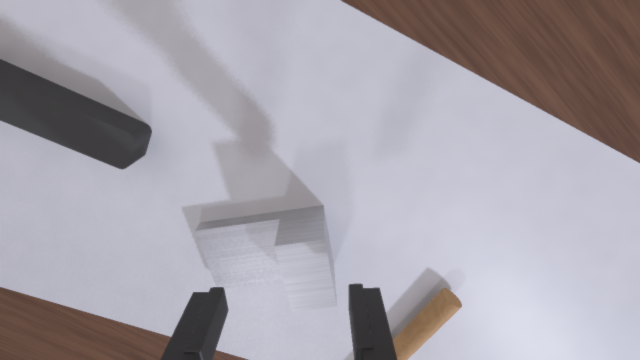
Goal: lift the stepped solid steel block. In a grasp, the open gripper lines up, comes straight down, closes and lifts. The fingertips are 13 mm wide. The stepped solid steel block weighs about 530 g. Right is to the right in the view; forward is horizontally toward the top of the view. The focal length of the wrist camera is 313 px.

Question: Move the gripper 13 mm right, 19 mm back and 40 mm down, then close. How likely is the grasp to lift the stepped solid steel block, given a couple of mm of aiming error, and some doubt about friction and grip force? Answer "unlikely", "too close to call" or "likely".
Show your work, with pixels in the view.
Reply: Open fingertips: (267, 272) and (362, 270)
Their height above the table: 12 mm
Way in: clear.
The fingers overlap it by 24 mm from their tips.
Width at the pads: 28 mm
Once gripped, the pads press on it head-on.
Weight: about 530 g
Center of mass: (286, 254), 23 mm horizontally from the middle of where it's gripped
The pads can hold that.
Answer: likely

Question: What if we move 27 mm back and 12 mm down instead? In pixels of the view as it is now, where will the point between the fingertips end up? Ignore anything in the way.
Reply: (291, 317)

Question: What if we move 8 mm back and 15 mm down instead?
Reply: (290, 288)
